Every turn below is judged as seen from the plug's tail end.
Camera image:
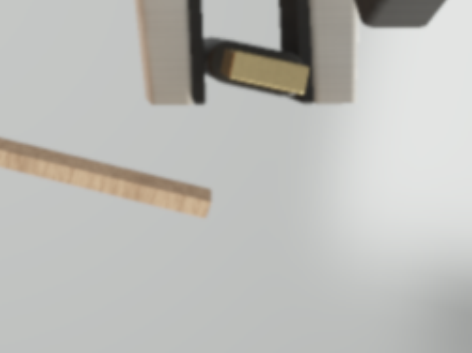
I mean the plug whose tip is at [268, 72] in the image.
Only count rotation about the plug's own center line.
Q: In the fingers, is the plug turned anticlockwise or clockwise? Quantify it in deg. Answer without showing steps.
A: 13.8° anticlockwise
